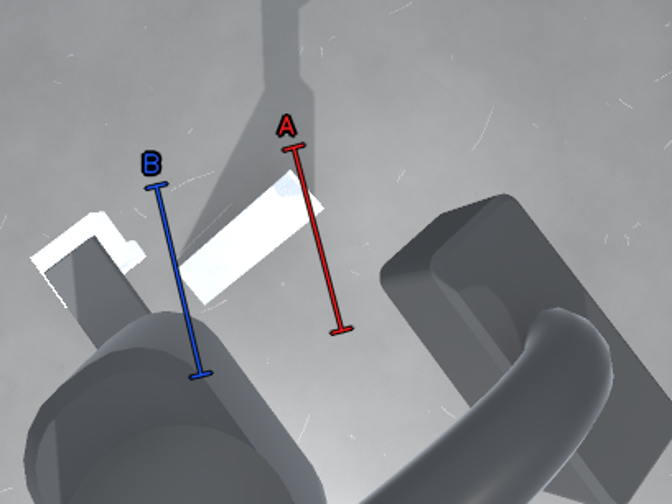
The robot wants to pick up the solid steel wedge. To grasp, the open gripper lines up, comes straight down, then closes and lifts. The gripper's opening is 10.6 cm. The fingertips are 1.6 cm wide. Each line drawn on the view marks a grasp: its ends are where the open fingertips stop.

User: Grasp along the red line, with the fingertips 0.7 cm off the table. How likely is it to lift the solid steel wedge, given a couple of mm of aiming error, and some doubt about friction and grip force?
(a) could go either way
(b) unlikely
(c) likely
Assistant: c
